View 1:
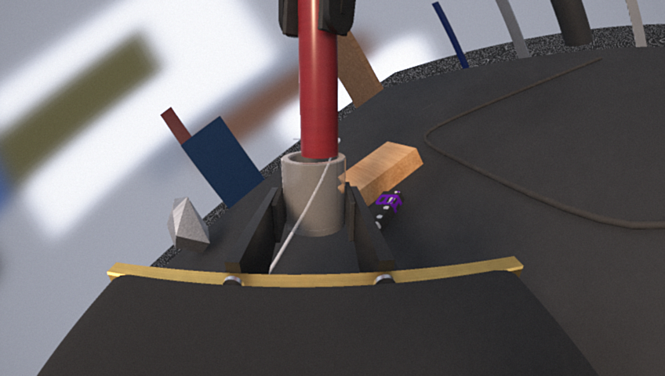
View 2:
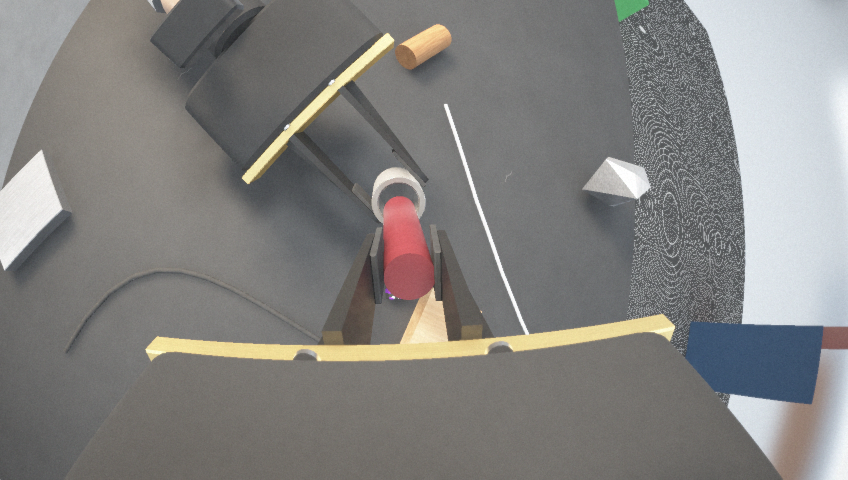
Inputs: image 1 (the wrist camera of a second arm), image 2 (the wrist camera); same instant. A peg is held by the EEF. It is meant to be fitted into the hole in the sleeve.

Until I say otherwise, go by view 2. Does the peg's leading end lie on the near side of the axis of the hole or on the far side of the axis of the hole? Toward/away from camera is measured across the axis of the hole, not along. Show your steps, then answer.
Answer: View 2: tip at (399, 211), hole at (398, 203)
View 1: tip at (319, 154), hole at (313, 156)
Let g be the gap along the axis, d the offset away from view 2's camera, and s the offset to the right in view 2
s ≈ -0.3 mm
In view 2 it looks 4.5 mm out along the axis: 0.26 g + 0.97 d = 4.5
In view 1 it looks 1.0 mm out along the axis: 0.97 g + 0.18 d + 0.13 s = 1.0
Solving: g = 0.2 mm, d = 4.6 mm
So: Far side

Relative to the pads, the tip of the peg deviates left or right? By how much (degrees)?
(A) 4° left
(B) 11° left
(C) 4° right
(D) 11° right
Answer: A

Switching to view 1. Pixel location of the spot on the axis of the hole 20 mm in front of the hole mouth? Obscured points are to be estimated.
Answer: (312, 111)

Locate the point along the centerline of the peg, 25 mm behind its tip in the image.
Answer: (318, 98)

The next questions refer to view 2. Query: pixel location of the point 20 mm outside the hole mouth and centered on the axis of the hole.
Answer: (400, 214)

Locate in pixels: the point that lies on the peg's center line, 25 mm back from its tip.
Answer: (401, 227)

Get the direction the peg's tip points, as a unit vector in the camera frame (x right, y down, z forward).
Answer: [-0.10, -0.35, 0.93]

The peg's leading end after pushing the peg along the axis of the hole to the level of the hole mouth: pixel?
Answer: (399, 211)

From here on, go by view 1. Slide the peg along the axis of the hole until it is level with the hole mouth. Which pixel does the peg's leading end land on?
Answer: (319, 154)
